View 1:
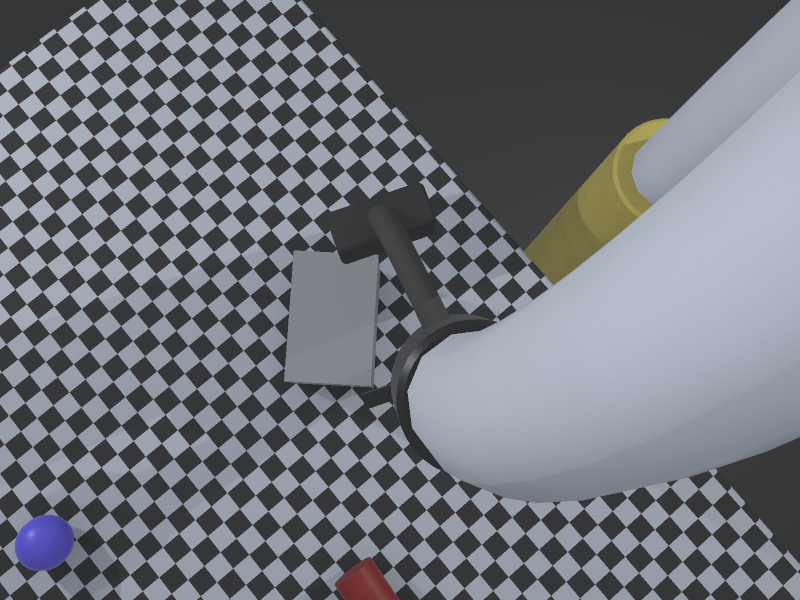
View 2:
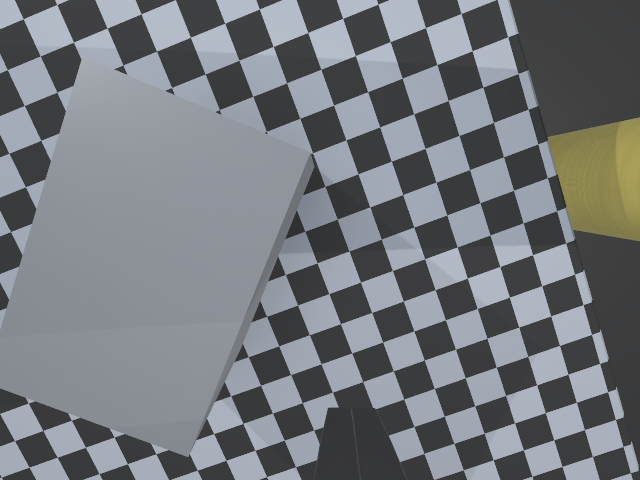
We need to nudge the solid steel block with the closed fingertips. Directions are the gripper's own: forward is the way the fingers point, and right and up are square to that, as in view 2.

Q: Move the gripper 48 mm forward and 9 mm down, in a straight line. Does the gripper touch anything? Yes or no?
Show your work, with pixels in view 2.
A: Path of the gripper's tip: [350, 424] to [340, 350]
Height above the table: 64 mm to 16 mm
Nothing is in the way.
Answer: No

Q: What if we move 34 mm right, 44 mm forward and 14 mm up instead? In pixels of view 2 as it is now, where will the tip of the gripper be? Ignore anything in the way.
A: [430, 308]

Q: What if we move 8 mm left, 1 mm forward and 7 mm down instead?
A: [321, 439]

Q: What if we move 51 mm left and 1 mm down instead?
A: [176, 424]

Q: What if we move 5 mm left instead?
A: [334, 423]

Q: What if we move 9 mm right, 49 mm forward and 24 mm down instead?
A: [360, 378]
